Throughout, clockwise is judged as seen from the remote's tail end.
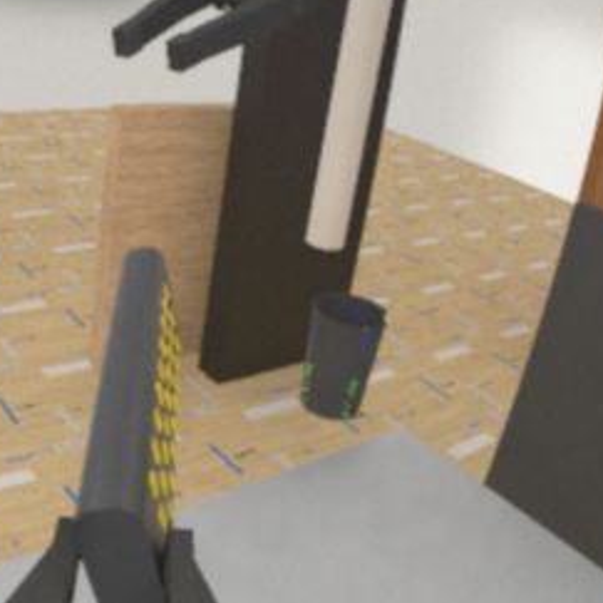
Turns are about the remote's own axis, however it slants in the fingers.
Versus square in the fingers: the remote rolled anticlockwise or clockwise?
Anticlockwise
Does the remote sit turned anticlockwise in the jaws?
Yes
